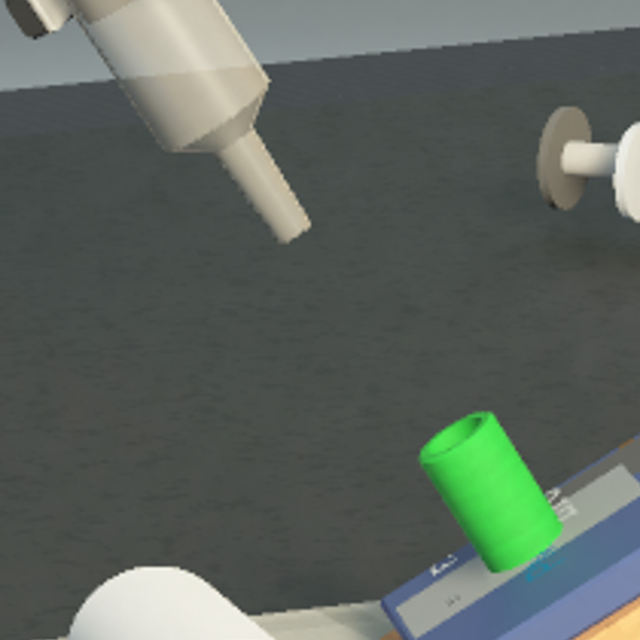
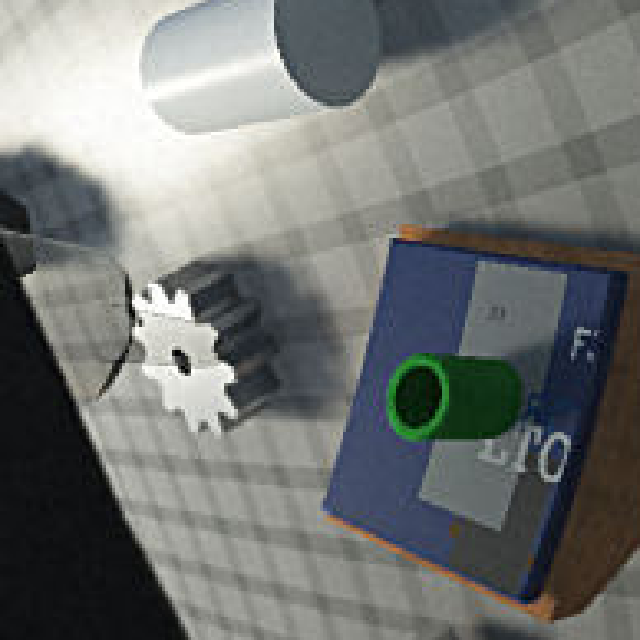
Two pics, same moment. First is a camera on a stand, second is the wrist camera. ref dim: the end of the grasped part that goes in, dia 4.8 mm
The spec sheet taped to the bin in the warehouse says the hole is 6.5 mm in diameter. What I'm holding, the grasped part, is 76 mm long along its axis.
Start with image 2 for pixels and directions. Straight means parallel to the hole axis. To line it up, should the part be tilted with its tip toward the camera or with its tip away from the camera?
Tilt it 3.0° with its tip toward the camera.
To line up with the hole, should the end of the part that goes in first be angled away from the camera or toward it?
toward
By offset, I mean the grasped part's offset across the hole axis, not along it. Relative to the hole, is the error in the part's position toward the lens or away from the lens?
Away from the lens
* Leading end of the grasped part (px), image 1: (294, 233)
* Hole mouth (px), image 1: (454, 435)
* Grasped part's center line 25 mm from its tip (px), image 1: (160, 31)
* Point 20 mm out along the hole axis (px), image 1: (354, 277)
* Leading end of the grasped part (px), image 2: (212, 346)
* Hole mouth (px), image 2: (417, 396)
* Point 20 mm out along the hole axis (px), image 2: (288, 390)
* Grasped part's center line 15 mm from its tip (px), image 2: (79, 327)
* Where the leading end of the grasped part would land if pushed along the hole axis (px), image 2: (404, 364)
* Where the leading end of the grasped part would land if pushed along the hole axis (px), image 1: (436, 456)
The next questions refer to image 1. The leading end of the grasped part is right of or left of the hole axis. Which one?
Left
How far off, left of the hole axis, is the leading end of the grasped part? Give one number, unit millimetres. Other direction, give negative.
2.7
